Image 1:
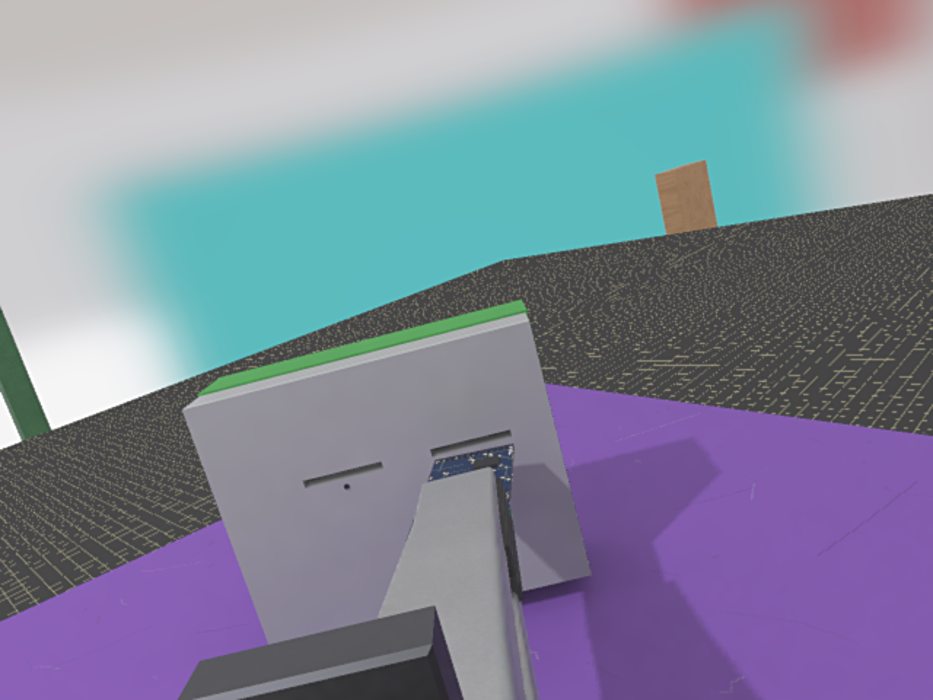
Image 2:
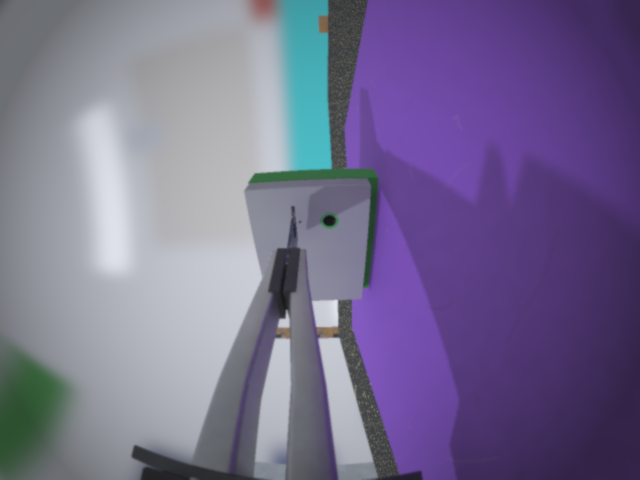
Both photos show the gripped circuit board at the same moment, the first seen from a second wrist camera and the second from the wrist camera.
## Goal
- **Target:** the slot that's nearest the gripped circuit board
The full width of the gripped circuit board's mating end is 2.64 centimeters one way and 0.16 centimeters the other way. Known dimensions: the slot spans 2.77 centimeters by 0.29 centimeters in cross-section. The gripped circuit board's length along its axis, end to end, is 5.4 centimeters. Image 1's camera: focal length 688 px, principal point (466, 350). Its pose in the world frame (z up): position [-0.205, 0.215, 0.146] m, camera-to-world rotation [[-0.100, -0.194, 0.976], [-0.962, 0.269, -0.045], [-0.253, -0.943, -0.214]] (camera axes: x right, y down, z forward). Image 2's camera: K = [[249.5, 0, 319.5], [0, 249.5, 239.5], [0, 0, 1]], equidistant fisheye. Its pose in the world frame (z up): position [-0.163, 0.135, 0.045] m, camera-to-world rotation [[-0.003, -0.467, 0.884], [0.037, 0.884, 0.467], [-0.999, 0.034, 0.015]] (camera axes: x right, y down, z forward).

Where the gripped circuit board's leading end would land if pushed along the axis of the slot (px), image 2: (295, 221)

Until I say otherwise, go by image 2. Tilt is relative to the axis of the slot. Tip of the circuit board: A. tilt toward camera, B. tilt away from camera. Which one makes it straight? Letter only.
B

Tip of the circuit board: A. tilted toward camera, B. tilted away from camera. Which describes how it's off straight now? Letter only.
A
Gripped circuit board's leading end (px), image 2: (295, 225)
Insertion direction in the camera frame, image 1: [0.00, -0.22, 0.98]
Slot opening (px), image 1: (471, 443)

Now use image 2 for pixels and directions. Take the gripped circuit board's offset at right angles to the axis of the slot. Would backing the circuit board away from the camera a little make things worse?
No

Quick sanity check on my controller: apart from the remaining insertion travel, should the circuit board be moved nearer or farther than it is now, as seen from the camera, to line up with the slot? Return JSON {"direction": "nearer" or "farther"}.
{"direction": "farther"}
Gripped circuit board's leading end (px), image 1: (474, 453)
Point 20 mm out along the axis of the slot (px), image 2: (292, 236)
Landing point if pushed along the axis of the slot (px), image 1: (474, 446)
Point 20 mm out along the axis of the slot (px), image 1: (471, 466)
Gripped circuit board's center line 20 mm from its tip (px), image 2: (293, 242)
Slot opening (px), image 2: (294, 222)

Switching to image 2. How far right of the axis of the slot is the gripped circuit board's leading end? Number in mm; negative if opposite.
1

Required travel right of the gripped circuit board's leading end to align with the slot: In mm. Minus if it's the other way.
-1
